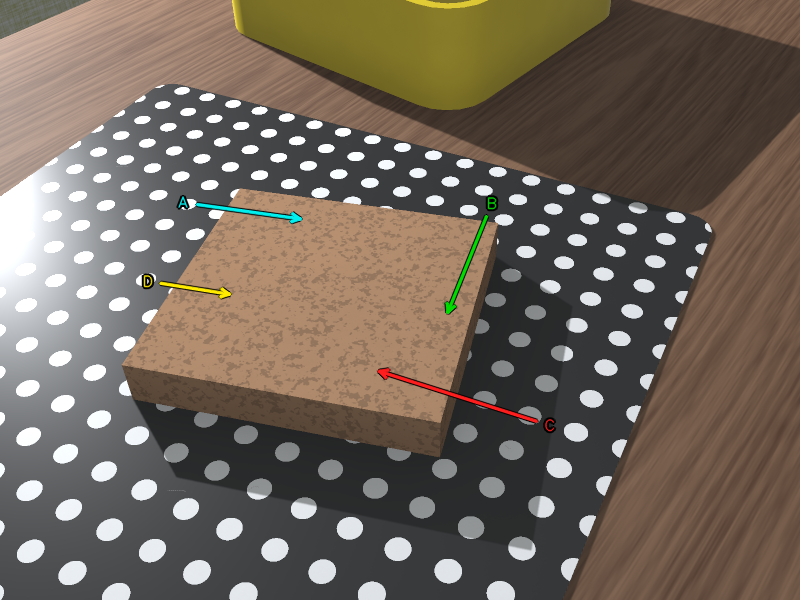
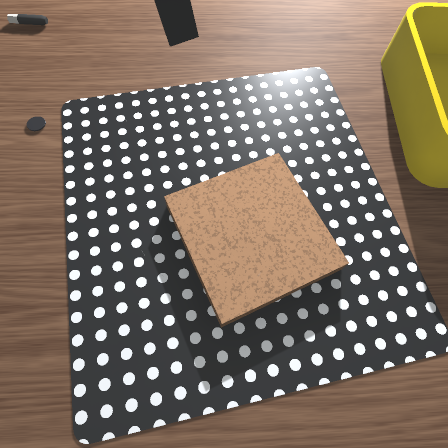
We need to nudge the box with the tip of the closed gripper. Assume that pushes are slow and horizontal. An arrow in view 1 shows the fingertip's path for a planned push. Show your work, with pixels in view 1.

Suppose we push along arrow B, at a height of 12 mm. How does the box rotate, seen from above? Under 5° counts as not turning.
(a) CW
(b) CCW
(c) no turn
Center of mass: (327, 305)
Path: (486, 216) to (447, 312)
Looking along the push, its line passes 62 mm left of the center of mass.
Pushing on the left turns it clockwise.
Answer: a
